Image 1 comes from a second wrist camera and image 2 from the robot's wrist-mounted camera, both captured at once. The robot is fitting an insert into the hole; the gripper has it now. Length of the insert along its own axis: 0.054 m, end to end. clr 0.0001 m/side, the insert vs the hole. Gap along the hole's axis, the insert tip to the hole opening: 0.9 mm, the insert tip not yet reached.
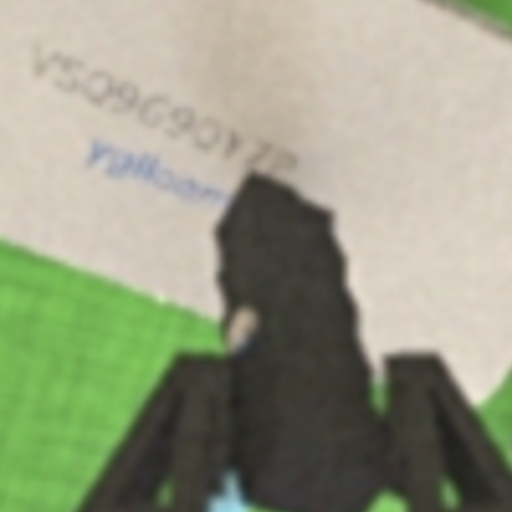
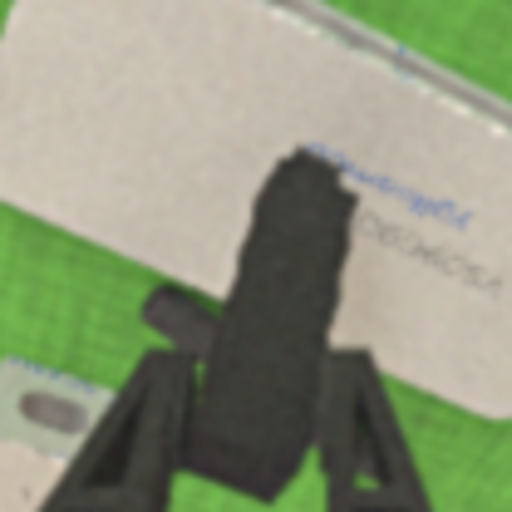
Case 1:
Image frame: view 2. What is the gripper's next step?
It's lined up and straight, so guide it straight in.
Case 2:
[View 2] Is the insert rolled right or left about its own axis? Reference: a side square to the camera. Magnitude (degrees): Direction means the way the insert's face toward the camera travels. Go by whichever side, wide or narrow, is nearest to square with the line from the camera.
Can't tell exactly from this view: somewhere between 3.0° left and 26.0° right. A closer look or another angle would help.
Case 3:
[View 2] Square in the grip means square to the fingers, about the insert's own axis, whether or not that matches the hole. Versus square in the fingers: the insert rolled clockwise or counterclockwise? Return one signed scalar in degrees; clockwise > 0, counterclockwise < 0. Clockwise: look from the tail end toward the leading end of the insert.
29.0
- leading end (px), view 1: (270, 200)
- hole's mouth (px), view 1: (269, 197)
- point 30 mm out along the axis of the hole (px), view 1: (291, 335)
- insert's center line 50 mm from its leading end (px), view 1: (313, 464)
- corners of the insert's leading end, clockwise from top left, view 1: (253, 174), (304, 195), (286, 225), (235, 204)
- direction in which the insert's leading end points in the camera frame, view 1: [-0.11, -0.52, 0.85]
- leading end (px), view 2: (313, 174)
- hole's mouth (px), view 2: (314, 169)
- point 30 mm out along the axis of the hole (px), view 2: (278, 315)
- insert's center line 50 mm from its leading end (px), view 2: (246, 444)
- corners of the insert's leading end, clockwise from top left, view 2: (297, 151), (343, 174), (328, 197), (282, 174)
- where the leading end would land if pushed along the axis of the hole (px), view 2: (314, 170)
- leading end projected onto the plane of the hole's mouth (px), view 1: (269, 196)
